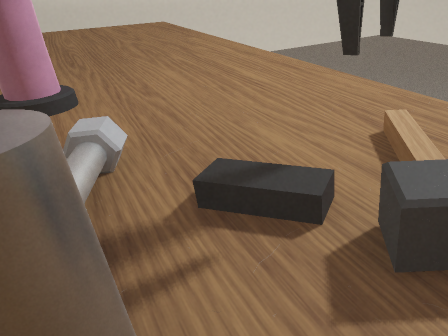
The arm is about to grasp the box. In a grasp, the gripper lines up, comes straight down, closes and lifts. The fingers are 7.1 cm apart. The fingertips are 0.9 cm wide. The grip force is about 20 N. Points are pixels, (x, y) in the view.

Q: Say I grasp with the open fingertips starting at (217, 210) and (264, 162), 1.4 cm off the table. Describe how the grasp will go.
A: It's held firmly, and lifts cleanly.
